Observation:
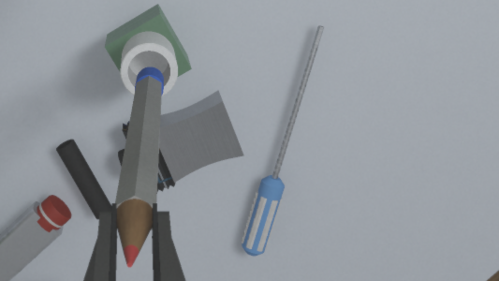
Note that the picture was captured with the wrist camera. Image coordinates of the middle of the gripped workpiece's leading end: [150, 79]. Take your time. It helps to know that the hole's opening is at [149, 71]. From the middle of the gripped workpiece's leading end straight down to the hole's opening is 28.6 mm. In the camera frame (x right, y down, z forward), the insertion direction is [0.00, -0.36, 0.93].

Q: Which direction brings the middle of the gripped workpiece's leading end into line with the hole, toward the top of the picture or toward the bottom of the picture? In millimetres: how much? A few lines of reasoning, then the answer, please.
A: Leading end at [150, 79], hole at [149, 71]
Gap along the axis ≈ 28.6 mm
Pushed straight in, it lands at [149, 62]
Its miss has a component of 9.1 px toward the top of the picture
Scale that way ≈ 2.34 px/mm
Offset = 9.1 / 2.34 = 3.9 mm
So: down, 3.9 mm
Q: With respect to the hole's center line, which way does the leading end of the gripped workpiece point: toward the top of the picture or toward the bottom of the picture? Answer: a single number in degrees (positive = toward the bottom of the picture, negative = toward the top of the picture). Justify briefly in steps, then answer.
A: Leading end at [150, 79]
50 mm back along its center line: [145, 118]
If it were straight, that would be at [152, 118]
The difference has a component of 0.3 px toward the top of the picture
At about 3.0 px/mm, that's 0.3 / 3.0 = 0.1 mm
Its back end leans asin(0.1 / 50) = 0° that way
So: 0
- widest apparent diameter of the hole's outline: 43 px
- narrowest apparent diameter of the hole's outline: 42 px
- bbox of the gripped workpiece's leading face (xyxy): [139, 68, 161, 90]
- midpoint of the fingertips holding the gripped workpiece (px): [134, 220]
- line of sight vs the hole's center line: 14 deg
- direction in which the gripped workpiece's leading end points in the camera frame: [0.05, -0.36, 0.93]
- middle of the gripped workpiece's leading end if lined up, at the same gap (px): [150, 89]
